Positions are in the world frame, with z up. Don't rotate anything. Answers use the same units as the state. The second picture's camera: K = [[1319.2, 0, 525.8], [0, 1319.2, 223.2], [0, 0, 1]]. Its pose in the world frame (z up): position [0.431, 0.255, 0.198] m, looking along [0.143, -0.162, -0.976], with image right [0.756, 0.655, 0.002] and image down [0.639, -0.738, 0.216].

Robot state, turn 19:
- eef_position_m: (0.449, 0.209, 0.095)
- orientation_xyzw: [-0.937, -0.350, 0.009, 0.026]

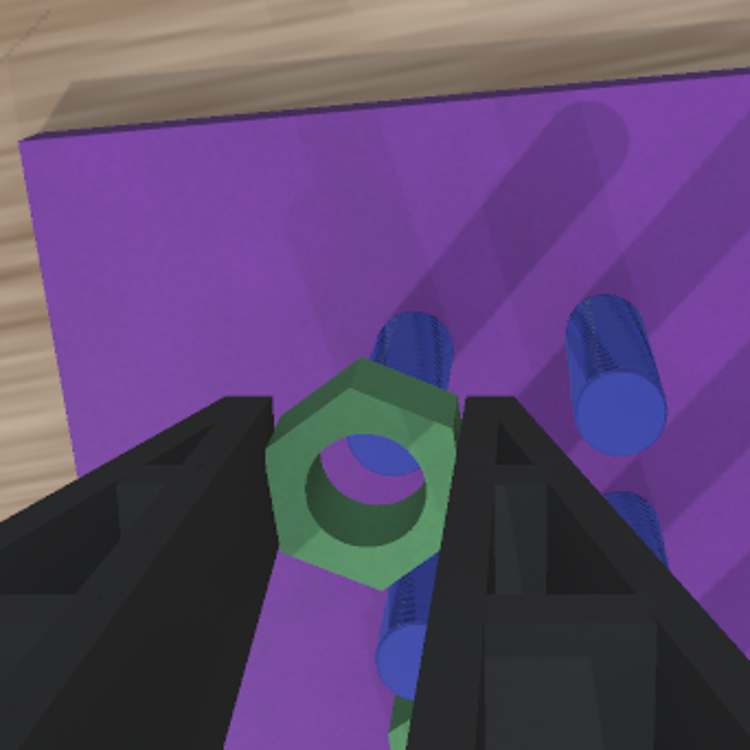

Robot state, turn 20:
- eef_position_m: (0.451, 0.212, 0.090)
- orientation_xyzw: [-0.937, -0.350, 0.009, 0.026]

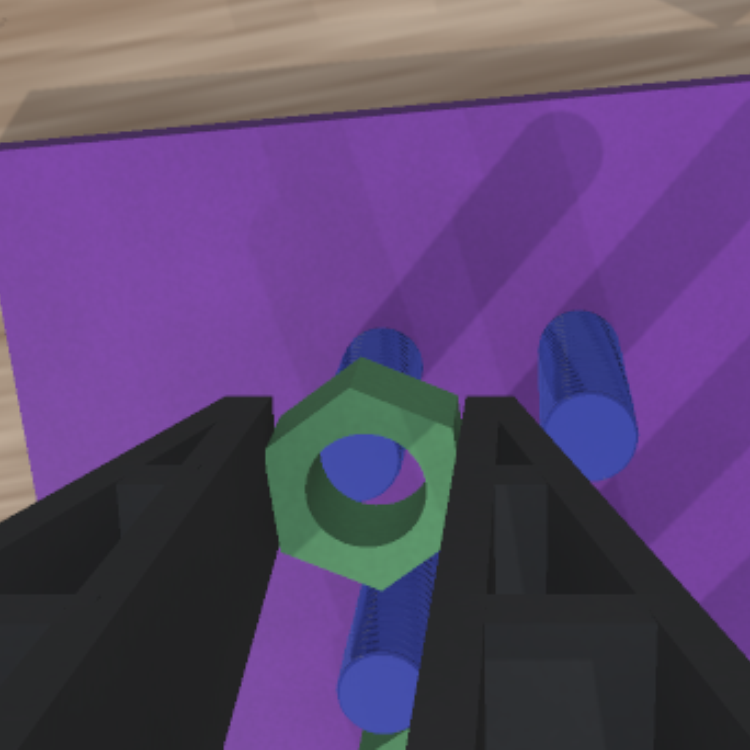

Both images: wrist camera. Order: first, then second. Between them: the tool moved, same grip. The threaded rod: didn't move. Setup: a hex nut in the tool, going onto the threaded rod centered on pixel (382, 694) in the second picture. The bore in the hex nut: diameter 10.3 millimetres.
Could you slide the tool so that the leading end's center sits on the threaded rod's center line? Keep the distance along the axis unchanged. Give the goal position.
(0.471, 0.187, 0.090)
